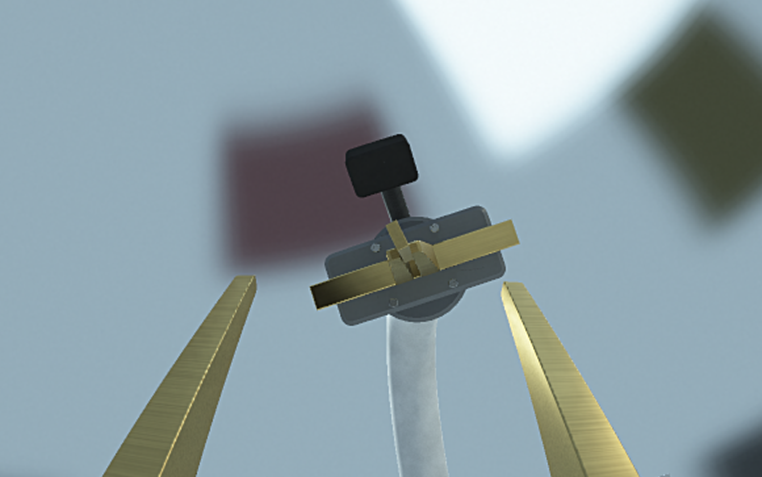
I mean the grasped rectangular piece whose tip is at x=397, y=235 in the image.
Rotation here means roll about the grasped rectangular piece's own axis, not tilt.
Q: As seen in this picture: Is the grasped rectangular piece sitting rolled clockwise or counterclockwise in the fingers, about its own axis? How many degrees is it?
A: Counterclockwise, 8°
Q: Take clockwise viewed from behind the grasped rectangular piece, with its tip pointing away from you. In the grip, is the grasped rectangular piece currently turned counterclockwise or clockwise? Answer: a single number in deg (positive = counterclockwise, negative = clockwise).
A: -8
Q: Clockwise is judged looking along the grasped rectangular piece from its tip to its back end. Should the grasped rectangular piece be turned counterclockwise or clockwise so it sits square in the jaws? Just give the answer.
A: Clockwise
